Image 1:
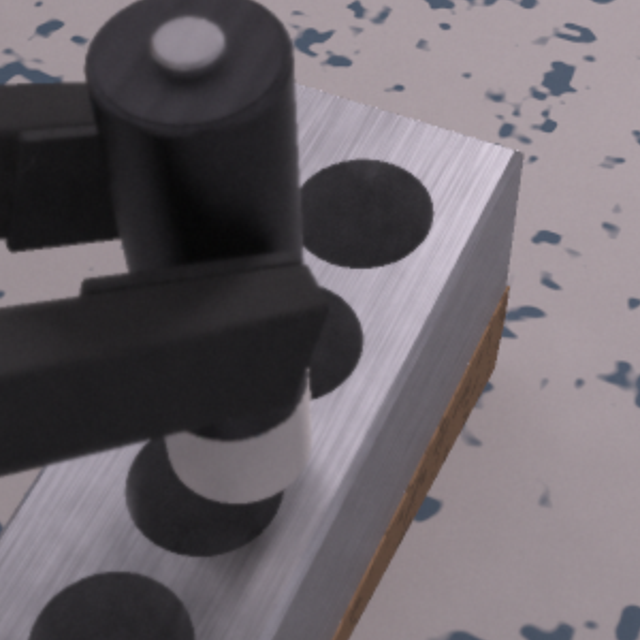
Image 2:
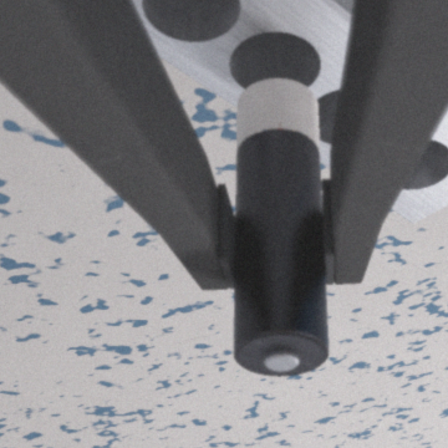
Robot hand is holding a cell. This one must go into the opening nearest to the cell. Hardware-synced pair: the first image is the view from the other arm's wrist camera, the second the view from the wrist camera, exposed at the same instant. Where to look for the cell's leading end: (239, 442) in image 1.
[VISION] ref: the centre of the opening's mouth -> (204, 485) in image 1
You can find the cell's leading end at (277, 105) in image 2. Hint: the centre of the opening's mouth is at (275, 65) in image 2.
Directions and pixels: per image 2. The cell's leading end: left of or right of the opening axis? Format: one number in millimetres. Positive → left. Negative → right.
-0.3
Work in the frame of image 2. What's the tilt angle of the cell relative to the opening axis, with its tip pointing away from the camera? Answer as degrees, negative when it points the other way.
-1
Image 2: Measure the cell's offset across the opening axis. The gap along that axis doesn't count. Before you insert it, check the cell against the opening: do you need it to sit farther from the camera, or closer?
Closer
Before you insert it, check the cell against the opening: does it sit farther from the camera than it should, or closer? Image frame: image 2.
Farther
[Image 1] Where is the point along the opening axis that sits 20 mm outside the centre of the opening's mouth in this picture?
(180, 374)
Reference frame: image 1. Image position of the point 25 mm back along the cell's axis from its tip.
(219, 284)
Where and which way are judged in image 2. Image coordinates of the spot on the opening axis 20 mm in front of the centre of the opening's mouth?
(276, 152)
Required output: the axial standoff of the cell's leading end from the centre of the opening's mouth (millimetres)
5.3
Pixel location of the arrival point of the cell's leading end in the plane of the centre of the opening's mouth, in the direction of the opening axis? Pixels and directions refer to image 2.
(277, 83)
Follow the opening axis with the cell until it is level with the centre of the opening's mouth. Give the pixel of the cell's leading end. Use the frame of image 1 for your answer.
(244, 469)
